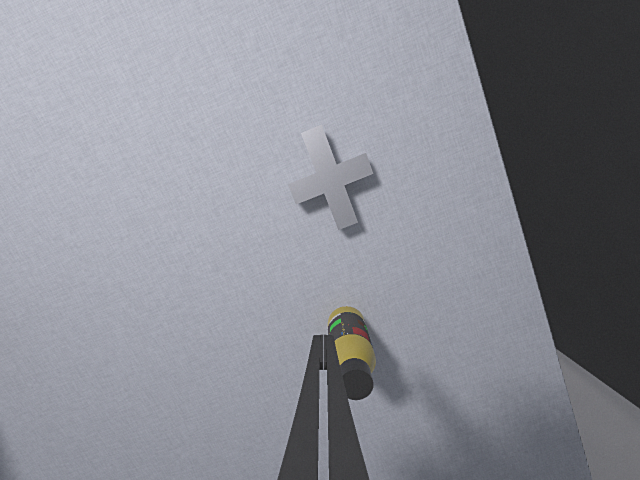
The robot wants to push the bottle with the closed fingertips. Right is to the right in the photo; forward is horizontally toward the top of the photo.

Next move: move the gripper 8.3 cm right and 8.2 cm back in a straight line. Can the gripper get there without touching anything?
Yes
